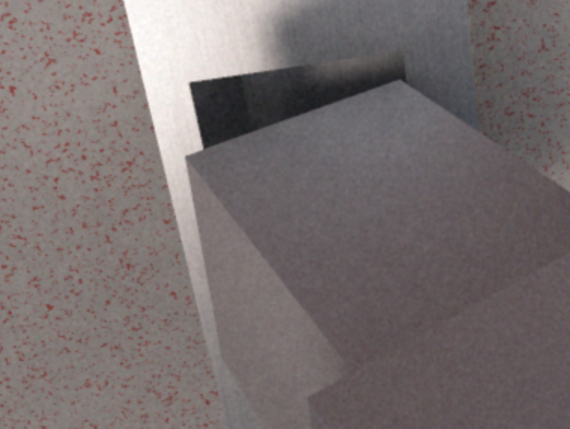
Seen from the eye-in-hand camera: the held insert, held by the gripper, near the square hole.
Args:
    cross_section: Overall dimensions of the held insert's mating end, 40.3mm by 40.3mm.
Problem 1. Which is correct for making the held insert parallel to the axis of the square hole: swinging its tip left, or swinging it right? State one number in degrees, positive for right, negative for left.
25

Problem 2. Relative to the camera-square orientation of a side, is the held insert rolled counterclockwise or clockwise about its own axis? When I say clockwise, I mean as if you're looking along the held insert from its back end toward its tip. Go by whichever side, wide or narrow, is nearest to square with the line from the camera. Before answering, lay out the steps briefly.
Across its tip, its midline runs from (207, 255) to (405, 171)
Square to the camera, that would run from (227, 293) to (390, 135)
So it's rolled about 28° clockwise
Answer: clockwise

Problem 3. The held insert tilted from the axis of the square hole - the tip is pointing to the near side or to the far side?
far side

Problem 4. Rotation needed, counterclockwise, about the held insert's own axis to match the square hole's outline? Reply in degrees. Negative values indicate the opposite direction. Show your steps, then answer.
Across its tip, its midline runs from (207, 255) to (405, 171)
Matched to the square hole, that would run from (207, 258) to (404, 168)
So it's rolled about 2° clockwise
Answer: 2

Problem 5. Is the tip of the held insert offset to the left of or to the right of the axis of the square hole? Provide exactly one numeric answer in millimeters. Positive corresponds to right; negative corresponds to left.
1.2

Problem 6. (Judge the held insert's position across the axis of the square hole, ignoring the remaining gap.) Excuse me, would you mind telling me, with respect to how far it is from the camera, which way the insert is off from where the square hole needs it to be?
Too far from the camera

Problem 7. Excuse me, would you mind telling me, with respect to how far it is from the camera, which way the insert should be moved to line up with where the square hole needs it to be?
Nearer the camera

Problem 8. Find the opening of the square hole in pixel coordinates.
(313, 152)

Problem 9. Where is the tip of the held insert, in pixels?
(312, 210)

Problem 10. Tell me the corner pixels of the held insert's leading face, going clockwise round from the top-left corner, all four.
(189, 156), (394, 83), (415, 255), (224, 348)

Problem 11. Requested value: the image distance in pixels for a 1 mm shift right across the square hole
5.1

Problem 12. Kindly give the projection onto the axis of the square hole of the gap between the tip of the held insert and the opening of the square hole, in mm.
16.7

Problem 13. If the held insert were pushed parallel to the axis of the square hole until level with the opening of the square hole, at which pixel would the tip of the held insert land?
(318, 158)

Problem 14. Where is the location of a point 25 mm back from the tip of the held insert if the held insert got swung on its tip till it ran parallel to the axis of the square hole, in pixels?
(302, 309)

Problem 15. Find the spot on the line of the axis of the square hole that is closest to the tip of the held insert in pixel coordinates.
(307, 205)
